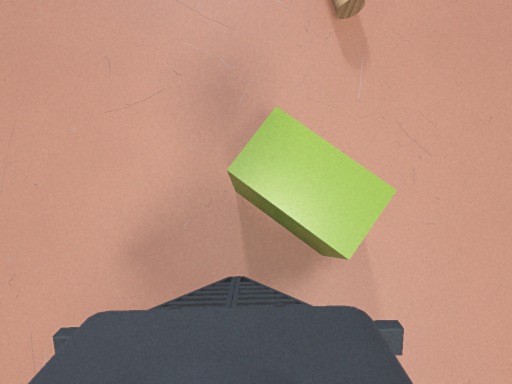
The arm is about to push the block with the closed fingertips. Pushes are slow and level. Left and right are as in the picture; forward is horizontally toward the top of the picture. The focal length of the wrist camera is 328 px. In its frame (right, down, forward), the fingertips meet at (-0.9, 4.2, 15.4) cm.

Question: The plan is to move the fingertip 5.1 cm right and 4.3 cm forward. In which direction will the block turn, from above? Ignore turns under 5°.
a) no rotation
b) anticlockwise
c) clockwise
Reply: b

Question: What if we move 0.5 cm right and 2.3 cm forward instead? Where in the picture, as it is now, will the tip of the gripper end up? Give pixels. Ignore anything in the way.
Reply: (248, 231)

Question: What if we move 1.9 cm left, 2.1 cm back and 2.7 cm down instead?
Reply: (205, 316)

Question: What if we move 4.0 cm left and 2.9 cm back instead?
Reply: (148, 345)
